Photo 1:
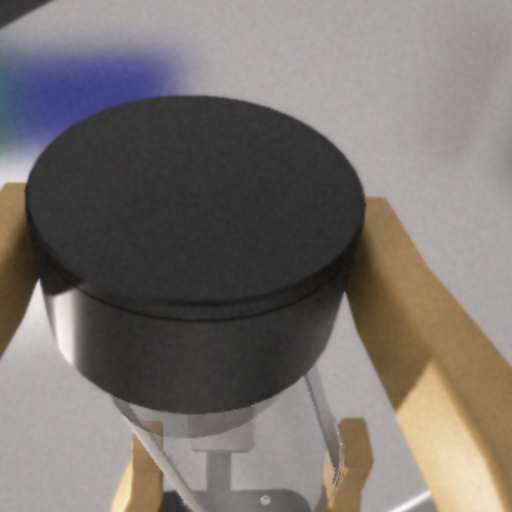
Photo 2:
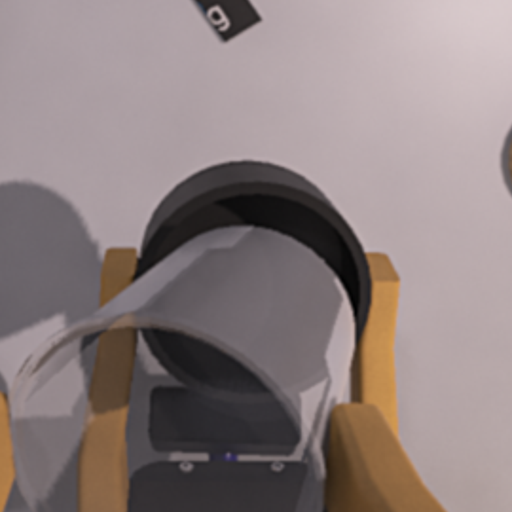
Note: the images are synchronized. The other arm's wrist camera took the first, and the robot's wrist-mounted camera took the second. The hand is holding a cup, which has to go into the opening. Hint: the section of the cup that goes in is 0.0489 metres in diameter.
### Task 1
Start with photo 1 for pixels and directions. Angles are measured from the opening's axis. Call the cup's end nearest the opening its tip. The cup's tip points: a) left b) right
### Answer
a
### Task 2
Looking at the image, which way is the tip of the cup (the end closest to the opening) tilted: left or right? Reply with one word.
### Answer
left
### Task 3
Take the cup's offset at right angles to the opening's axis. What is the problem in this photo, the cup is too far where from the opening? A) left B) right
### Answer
B
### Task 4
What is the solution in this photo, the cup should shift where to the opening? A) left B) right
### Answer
A
